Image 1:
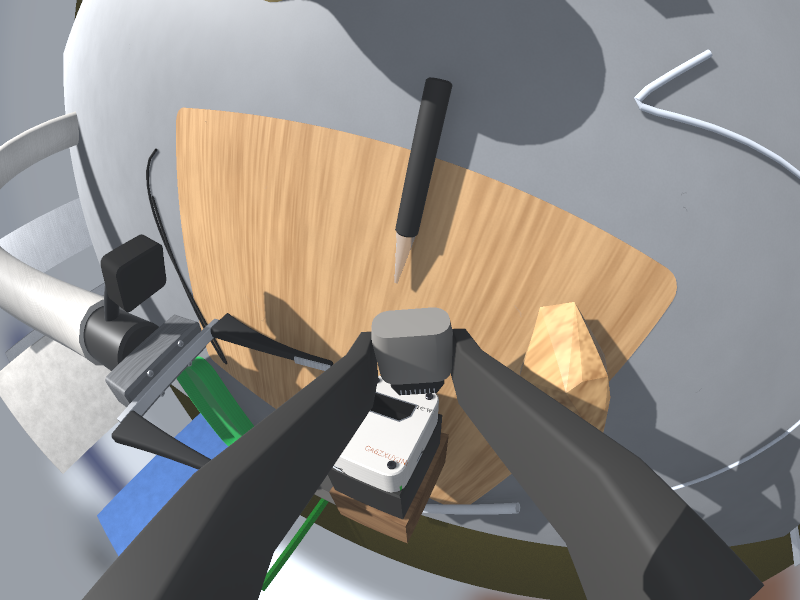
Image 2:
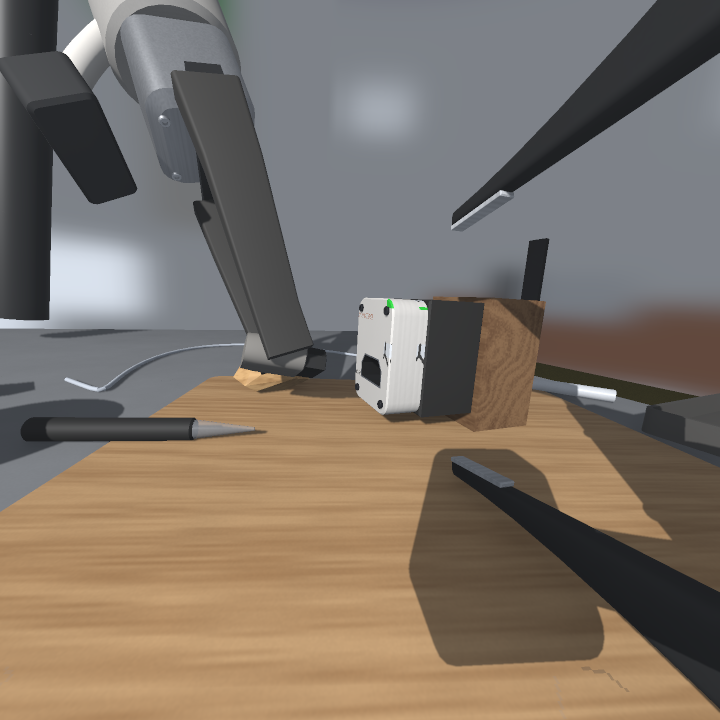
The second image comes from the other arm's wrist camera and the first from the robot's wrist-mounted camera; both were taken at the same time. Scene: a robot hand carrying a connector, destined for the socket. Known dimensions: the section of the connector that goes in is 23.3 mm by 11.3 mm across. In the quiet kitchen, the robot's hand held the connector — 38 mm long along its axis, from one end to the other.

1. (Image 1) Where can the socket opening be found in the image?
(389, 406)

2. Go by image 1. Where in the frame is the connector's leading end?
(417, 383)

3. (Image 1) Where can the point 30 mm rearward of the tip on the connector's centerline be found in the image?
(412, 337)

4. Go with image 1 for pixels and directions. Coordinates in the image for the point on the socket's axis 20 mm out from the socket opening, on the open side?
(386, 378)

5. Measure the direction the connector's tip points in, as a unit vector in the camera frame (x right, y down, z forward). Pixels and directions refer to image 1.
[0.09, 0.75, 0.66]

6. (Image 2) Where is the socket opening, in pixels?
(370, 369)

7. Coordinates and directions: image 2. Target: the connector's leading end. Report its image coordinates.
(319, 364)

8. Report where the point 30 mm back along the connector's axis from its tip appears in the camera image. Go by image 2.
(261, 353)

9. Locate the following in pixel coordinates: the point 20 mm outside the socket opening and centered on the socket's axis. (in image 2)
(332, 370)

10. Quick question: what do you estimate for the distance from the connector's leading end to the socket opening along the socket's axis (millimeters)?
22.7 mm

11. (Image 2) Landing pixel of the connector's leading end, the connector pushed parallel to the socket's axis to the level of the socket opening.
(359, 363)

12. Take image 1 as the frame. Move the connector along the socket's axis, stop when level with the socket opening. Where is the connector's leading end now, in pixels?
(417, 415)

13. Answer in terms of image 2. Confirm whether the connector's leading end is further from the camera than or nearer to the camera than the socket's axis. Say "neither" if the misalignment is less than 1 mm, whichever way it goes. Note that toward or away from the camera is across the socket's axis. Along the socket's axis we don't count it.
Further

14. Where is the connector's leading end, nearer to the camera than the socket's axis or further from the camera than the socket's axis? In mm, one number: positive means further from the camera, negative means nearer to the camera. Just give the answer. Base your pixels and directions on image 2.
15.0

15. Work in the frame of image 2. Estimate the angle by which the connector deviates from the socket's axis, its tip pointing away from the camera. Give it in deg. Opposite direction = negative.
2

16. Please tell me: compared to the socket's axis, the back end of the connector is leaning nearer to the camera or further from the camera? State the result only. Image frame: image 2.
Nearer

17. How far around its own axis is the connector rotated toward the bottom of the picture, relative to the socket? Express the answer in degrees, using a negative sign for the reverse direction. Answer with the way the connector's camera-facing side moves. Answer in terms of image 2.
-24

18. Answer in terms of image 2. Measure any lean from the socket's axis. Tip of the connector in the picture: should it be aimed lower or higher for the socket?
higher

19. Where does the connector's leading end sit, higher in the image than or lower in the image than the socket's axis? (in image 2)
Higher

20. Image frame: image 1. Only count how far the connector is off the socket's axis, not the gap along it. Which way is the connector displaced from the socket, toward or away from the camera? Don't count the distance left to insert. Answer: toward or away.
toward

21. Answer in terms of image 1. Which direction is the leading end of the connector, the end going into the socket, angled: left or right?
right

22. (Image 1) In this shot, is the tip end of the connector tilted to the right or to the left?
It's tilted to the right.
